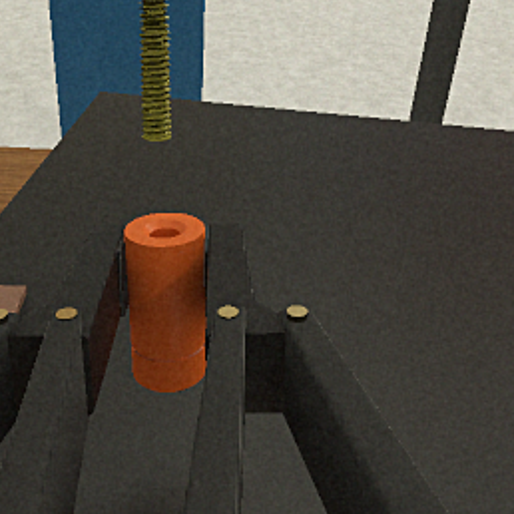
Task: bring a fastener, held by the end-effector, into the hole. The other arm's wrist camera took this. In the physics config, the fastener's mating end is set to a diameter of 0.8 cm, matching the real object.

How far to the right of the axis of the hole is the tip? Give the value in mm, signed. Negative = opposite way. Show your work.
Tip at [156, 137], hole at [164, 228]
Gap along the axis ≈ 28.1 mm
Pushed straight in, it lands at [160, 233]
Its miss has a component of 4.2 px left
Scale that way ≈ 3.54 px/mm
Offset = 4.2 / 3.54 = 1.2 mm
Answer: -1.2
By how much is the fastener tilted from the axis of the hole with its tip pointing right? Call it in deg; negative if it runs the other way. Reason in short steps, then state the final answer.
Tip at [156, 137]
30 mm back along its center line: [154, 24]
If it were straight, that would be at [152, 24]
The difference has a component of 2.0 px right
At about 3.96 px/mm, that's 2.0 / 3.96 = 0.5 mm
Its tail end leans asin(0.5 / 30) = 1° that way, so its tip points left
Answer: -1
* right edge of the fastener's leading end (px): [171, 137]
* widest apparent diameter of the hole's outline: 31 px
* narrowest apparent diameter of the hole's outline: 13 px
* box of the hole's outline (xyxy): [149, 222, 180, 235]
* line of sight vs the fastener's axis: 75°
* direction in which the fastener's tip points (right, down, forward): [-0.01, 0.96, 0.27]
